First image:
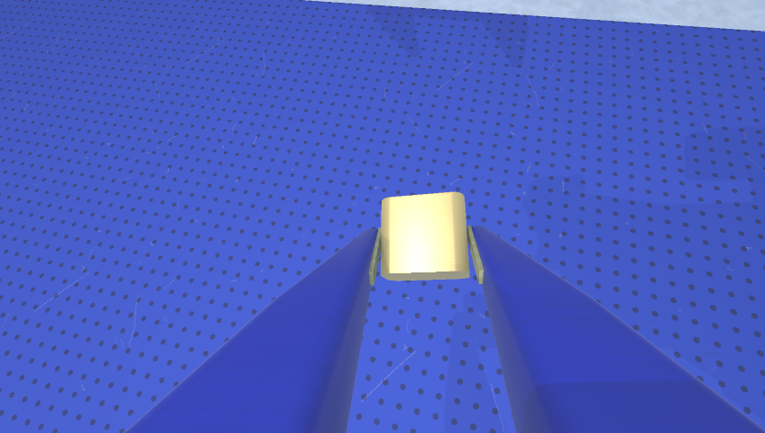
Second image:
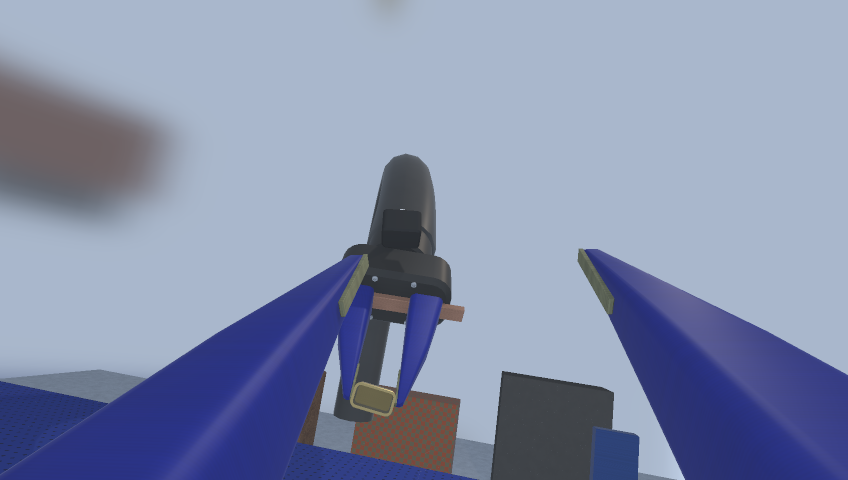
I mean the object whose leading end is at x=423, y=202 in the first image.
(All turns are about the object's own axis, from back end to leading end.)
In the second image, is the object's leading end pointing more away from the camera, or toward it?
toward
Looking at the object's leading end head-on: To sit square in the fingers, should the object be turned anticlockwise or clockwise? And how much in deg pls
8° anticlockwise
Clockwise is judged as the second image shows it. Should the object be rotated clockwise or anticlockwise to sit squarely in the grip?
anticlockwise
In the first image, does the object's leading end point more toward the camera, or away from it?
away
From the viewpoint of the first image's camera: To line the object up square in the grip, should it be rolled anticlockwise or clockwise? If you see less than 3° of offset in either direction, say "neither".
clockwise
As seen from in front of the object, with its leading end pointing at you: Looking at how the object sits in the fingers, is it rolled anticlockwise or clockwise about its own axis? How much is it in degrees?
8° clockwise
